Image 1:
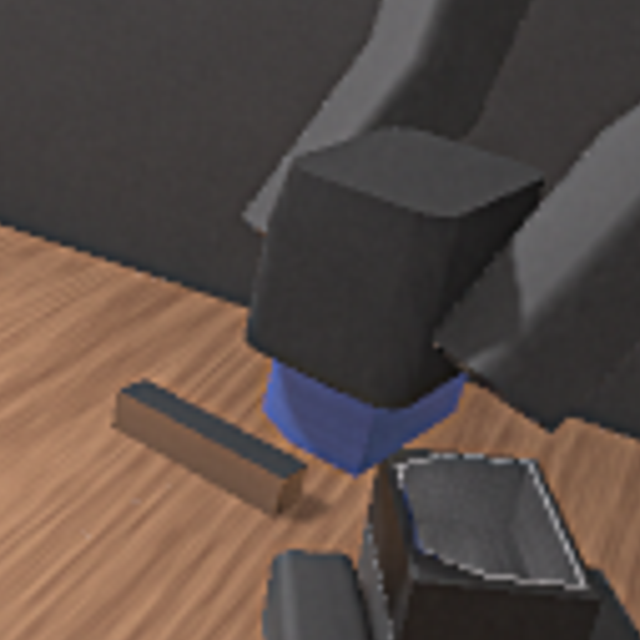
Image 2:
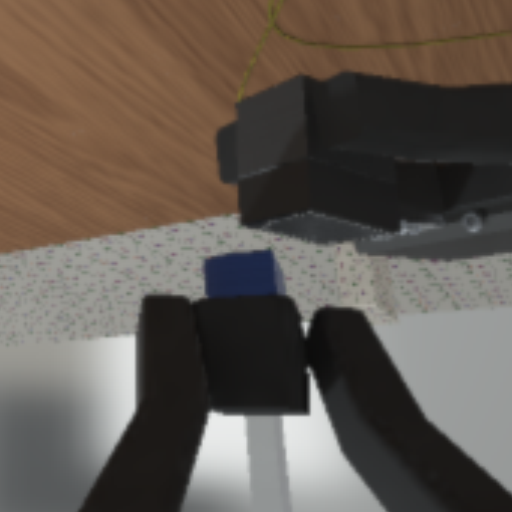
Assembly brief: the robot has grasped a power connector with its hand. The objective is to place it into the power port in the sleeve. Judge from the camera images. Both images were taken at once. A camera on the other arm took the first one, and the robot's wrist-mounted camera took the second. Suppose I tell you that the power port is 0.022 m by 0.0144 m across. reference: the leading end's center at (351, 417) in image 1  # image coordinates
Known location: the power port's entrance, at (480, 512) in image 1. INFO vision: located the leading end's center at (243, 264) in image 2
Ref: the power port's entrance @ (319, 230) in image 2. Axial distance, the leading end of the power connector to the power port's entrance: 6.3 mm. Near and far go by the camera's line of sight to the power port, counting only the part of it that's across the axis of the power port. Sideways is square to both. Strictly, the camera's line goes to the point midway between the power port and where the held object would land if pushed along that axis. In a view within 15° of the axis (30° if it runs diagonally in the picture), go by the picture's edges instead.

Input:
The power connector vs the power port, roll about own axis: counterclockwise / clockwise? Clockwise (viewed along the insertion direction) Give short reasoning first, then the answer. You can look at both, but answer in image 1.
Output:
Across its leading end, its midline runs from (299, 391) to (408, 445)
Matched to the power port, that would run from (289, 407) to (415, 426)
So it's rolled about 37° clockwise
Final answer: clockwise

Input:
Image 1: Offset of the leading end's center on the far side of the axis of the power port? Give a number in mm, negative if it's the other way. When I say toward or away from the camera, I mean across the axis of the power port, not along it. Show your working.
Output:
Image 1: leading end at (351, 417), power port at (480, 512)
Image 2: leading end at (243, 264), power port at (319, 230)
Let g be the gap along the axis, d the offset away from image 1's camera, and s the offset to the right in image 1
s ≈ -14.7 mm
In image 1 it looks 6.7 mm out along the axis: 0.85 g + 0.53 d + 0.03 s = 6.7
In image 2 it looks 6.9 mm out along the axis: 0.97 g - 0.22 d - 0.1 s = 6.9
Solving: g = 6.3 mm, d = 3.3 mm
Final answer: 3.3

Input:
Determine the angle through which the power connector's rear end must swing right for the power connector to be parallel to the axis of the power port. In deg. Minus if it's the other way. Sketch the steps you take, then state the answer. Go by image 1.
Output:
Leading end at (351, 417)
20 mm back along its center line: (396, 252)
If it were straight, that would be at (380, 249)
The difference has a component of 15.8 px right
At about 10.22 px/mm, that's 15.8 / 10.22 = 1.5 mm
Its rear end leans asin(1.5 / 20) = 4° that way, so its leading end points left
Final answer: -4
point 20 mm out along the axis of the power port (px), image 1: (520, 345)
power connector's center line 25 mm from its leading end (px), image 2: (255, 389)
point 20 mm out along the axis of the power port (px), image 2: (326, 332)
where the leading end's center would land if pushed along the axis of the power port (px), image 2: (242, 235)
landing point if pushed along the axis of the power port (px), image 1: (343, 465)

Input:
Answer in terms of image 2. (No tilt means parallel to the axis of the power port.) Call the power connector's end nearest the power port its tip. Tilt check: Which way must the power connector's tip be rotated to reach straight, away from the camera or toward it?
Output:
The tip must be rotated 2° toward the camera.

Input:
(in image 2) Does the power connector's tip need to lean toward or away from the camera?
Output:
It needs to lean toward the camera.
